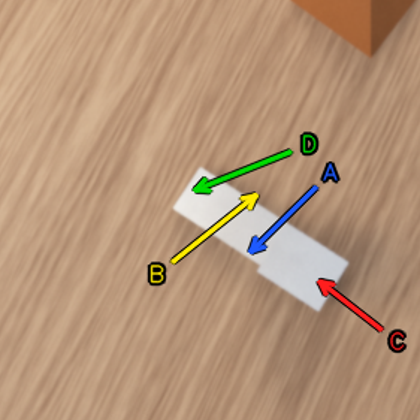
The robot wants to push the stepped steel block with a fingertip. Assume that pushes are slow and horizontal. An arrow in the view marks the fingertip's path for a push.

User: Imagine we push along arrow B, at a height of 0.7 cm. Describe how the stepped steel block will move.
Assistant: It slides, and turns clockwise by about 45° (seen from above).

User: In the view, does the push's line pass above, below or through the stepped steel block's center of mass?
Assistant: Above it

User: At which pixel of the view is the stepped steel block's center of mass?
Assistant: [281, 249]

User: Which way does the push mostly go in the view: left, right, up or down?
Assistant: right

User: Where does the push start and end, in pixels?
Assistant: From [173, 261] to [255, 195]
